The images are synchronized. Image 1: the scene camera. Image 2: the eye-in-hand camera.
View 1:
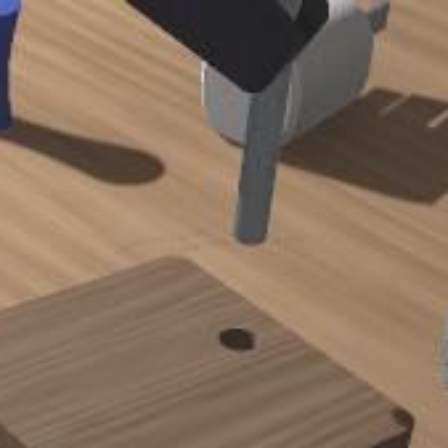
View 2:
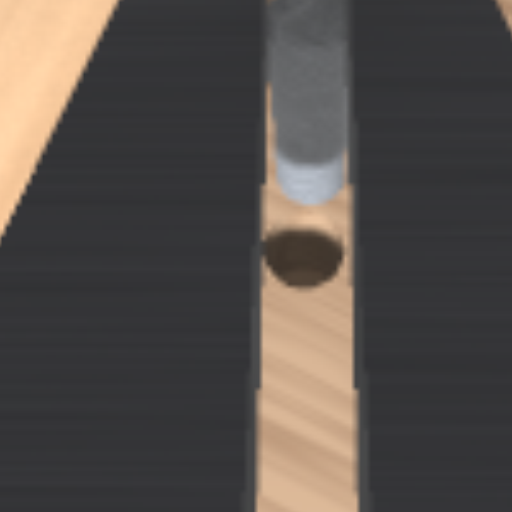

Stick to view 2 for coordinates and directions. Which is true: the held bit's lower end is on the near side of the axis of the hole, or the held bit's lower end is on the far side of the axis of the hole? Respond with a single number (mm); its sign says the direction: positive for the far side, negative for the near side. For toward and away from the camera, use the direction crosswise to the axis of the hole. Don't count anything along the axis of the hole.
0
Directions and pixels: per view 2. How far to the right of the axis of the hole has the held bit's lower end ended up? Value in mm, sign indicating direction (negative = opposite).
1
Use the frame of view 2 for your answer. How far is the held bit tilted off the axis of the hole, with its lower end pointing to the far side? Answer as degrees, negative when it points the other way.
0
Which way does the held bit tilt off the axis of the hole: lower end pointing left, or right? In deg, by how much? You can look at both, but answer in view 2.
0°
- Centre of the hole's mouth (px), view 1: (238, 339)
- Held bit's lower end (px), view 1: (248, 238)
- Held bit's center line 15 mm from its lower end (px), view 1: (262, 143)
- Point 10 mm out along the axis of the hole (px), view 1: (245, 284)
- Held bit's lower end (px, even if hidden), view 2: (311, 173)
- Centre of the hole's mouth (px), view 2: (304, 249)
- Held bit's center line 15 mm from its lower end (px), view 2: (309, 93)
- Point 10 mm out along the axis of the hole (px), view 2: (303, 207)
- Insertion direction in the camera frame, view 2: [0.00, 0.50, 0.87]
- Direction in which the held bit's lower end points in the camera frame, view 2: [0.01, 0.50, 0.86]
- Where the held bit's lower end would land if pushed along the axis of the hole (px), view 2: (311, 253)
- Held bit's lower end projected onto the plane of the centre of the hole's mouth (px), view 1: (235, 340)
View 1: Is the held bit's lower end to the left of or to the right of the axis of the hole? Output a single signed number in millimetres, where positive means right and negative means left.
0
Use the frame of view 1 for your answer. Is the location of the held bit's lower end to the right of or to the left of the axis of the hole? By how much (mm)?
0 mm
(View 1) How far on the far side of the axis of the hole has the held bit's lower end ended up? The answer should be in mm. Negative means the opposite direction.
0
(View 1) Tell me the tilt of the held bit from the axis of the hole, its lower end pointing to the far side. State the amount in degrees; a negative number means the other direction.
0
